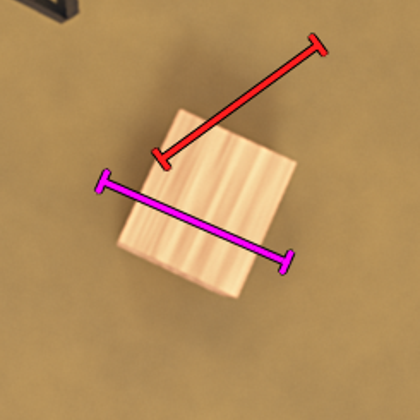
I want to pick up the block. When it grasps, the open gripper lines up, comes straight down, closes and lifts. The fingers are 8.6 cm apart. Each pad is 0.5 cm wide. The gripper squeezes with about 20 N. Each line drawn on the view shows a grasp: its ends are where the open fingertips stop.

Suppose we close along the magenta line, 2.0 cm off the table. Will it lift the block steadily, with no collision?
Yes
